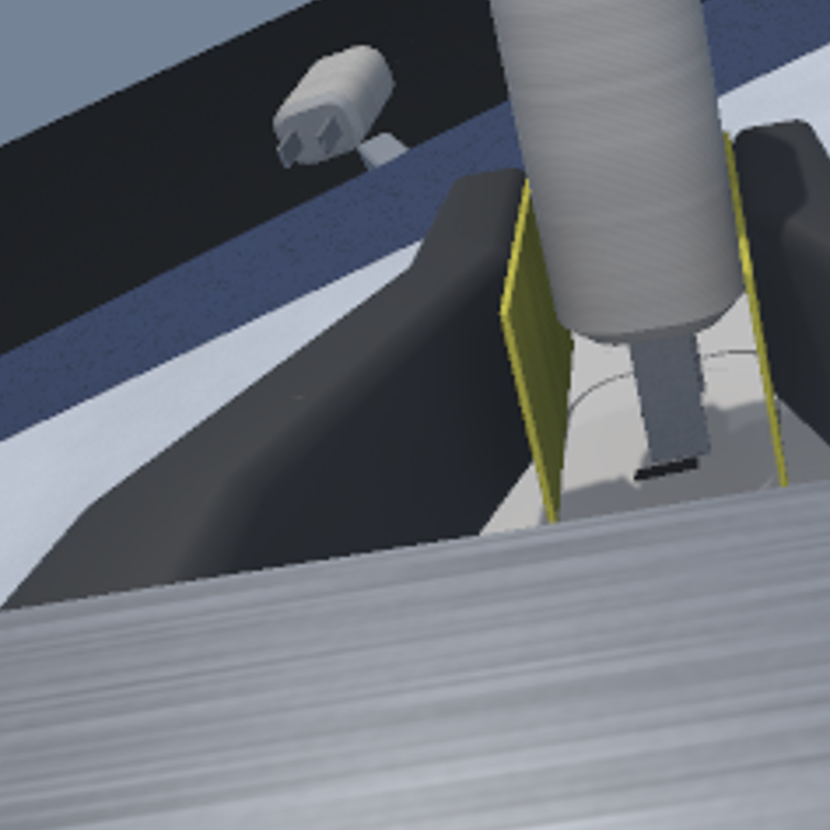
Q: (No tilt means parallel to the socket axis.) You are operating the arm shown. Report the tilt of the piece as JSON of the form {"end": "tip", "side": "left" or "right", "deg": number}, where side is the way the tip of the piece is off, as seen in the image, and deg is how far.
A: {"end": "tip", "side": "left", "deg": 6}

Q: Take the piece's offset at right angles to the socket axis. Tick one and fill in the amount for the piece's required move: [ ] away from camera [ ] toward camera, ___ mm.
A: Away from camera, 2.0 mm

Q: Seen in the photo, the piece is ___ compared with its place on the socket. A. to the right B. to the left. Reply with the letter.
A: A

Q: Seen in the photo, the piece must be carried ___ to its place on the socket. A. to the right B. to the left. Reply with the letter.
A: B

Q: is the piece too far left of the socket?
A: no
